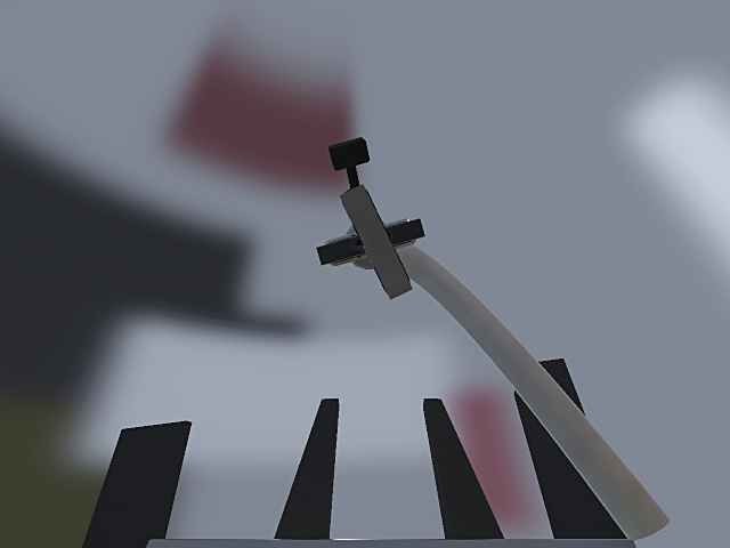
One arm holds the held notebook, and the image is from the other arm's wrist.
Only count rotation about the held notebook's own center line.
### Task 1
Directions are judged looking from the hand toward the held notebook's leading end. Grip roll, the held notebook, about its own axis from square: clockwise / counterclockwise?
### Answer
Clockwise
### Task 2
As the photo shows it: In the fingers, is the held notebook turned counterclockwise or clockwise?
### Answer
Counterclockwise
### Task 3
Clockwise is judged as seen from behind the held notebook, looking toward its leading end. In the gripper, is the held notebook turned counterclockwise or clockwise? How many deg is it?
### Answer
11° clockwise
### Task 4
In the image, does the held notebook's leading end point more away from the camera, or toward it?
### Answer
Toward
